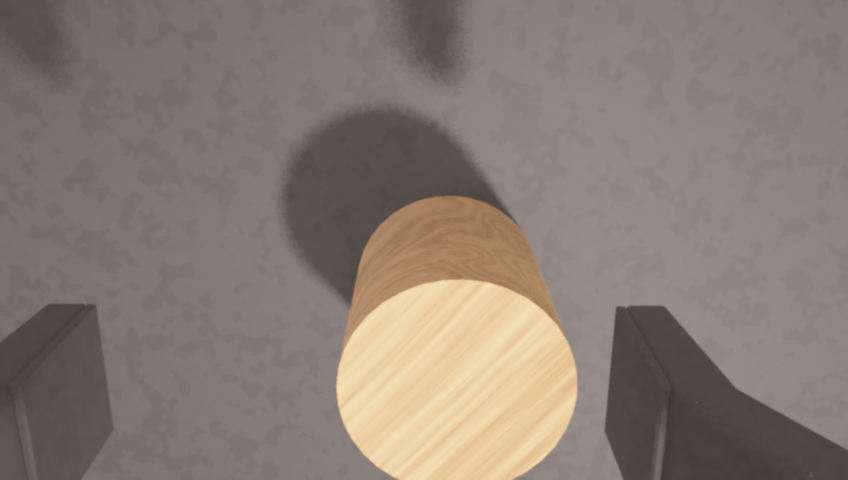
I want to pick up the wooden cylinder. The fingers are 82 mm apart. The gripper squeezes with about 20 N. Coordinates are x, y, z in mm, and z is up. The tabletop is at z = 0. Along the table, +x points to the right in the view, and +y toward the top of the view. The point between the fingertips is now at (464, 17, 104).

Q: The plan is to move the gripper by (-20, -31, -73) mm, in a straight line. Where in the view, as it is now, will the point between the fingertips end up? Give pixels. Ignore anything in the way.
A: (306, 339)

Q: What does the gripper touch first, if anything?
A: The wooden cylinder

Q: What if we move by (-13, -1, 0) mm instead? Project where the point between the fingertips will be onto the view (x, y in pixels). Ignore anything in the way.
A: (279, 374)

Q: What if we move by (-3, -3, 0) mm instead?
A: (341, 384)
